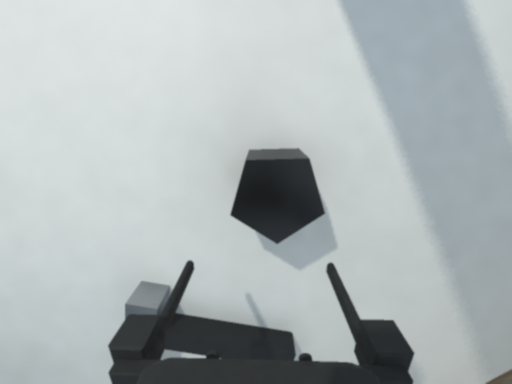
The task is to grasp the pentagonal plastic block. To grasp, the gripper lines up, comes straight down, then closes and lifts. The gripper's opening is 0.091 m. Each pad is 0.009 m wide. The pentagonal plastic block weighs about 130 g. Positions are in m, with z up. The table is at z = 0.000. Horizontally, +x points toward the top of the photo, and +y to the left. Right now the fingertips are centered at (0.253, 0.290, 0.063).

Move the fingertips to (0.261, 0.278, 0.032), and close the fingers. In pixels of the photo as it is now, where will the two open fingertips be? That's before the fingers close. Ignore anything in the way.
(219, 231) and (331, 233)

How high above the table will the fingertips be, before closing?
0.032 m

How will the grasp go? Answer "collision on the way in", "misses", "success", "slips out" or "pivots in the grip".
slips out
